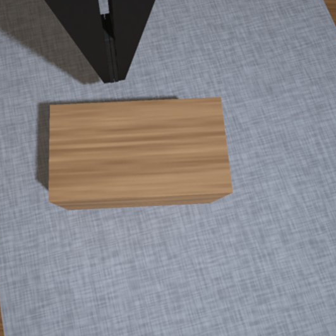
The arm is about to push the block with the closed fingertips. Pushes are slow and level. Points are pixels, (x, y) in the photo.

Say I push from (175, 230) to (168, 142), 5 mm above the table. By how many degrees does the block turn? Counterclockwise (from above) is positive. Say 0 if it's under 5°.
39
